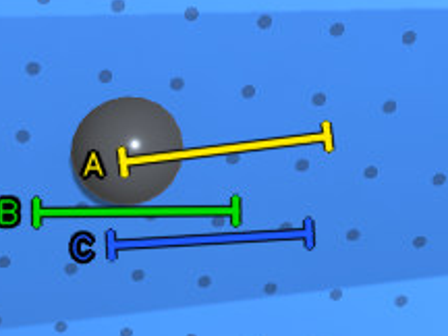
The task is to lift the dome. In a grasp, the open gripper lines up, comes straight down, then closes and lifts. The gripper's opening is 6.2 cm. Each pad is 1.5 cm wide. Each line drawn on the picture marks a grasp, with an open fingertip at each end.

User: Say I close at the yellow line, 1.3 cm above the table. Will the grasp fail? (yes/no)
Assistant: yes
